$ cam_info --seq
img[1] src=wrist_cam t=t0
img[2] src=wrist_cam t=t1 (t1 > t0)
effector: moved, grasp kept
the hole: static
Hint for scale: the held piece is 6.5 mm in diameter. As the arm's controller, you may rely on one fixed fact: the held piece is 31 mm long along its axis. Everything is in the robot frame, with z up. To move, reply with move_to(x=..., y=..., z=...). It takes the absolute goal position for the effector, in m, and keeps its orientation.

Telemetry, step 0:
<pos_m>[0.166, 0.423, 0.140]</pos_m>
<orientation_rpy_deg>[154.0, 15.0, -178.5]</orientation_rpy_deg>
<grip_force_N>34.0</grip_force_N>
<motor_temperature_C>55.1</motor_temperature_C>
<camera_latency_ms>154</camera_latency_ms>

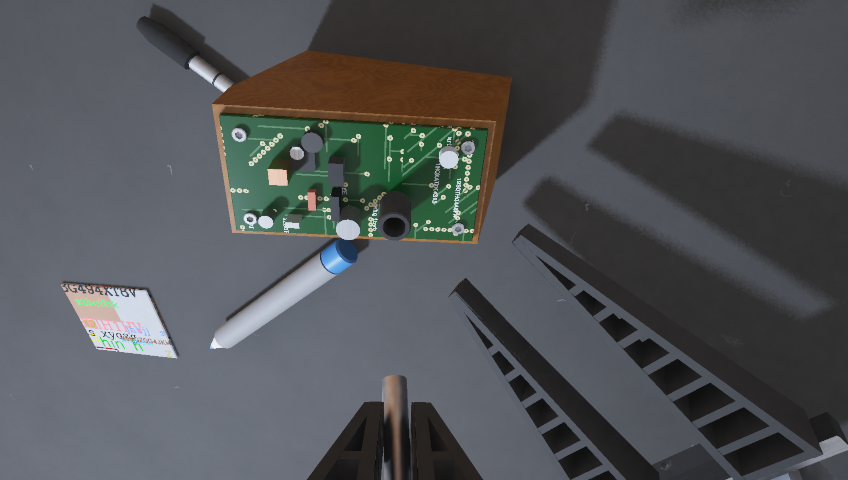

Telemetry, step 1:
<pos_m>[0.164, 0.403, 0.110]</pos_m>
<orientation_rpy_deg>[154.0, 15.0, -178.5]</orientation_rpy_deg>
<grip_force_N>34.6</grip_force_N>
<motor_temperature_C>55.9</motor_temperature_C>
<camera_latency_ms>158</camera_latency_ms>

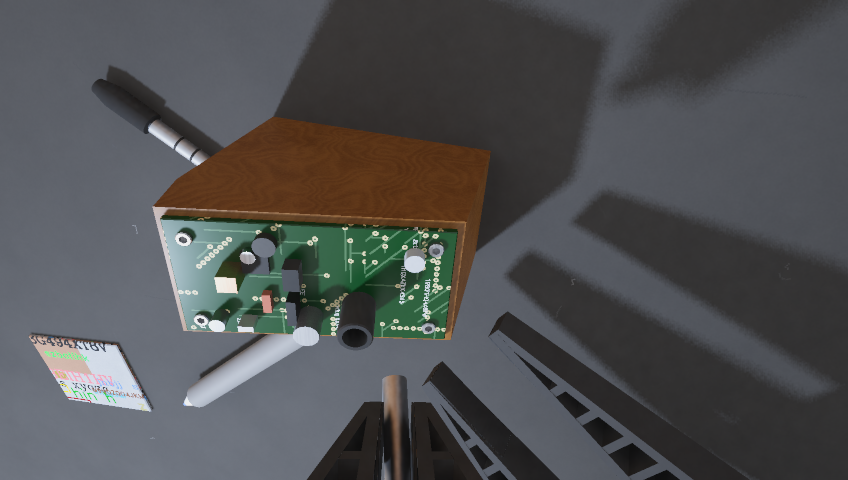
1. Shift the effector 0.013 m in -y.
move_to(x=0.164, y=0.390, z=0.110)

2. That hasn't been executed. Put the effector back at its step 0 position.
move_to(x=0.166, y=0.423, z=0.140)
